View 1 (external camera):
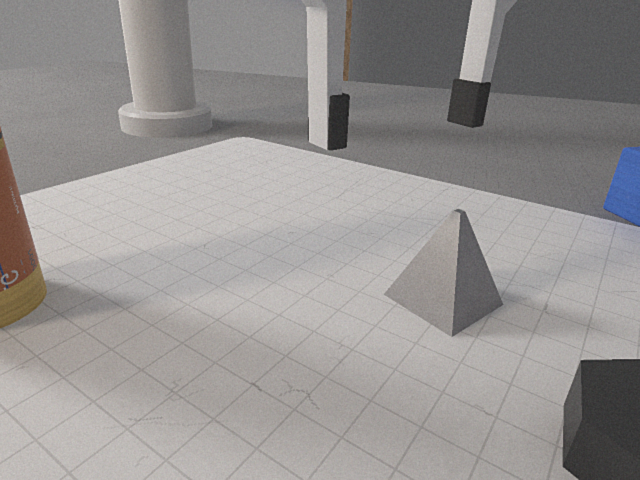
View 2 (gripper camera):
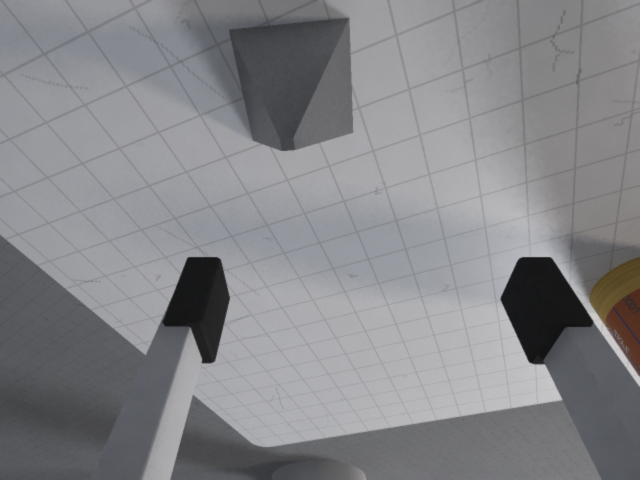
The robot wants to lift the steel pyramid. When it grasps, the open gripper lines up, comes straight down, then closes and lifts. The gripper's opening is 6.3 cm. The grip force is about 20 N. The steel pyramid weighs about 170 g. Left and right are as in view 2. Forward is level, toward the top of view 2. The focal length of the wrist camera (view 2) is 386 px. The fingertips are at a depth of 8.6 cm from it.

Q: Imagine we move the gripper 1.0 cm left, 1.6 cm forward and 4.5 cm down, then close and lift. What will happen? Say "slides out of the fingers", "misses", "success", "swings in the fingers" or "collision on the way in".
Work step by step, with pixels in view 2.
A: Open fingertips: (213, 125) and (433, 125)
Their height above the table: 2.7 cm
Way in: clear.
The fingers overlap it by 1.6 cm from their tips.
Width at the pads: 1.5 cm
Once gripped, the pads press on it about 20° from head-on.
Weight: about 170 g
Center of mass: (294, 98), 0.2 cm horizontally from the middle of where it's gripped
The pads can hold that.
Answer: success
